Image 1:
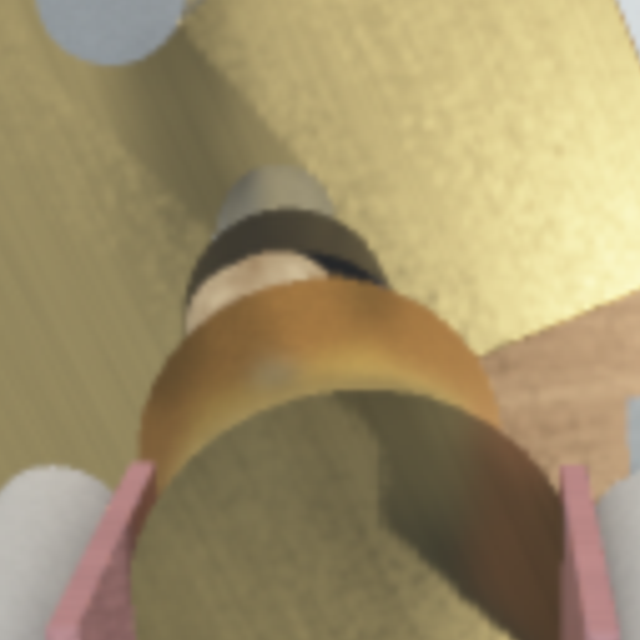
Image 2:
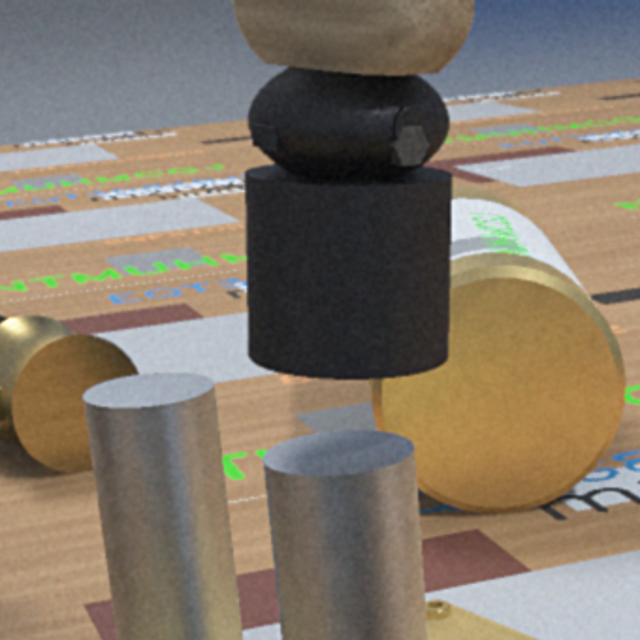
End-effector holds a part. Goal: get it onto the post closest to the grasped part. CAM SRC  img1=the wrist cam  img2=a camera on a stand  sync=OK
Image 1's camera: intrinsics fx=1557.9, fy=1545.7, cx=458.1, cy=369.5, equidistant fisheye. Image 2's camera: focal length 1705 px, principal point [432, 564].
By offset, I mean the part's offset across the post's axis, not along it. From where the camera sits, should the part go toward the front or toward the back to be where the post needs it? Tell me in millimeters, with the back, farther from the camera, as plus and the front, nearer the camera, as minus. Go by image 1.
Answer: +4.7 mm
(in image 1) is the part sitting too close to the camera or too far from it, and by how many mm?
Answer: too close to the camera, 4.7 mm
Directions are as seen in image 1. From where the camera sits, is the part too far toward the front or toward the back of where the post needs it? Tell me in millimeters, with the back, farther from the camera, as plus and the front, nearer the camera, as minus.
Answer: -4.7 mm
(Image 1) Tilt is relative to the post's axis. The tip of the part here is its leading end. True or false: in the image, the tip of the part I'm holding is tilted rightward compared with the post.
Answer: False
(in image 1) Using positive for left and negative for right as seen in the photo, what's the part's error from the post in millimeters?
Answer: -2.5 mm
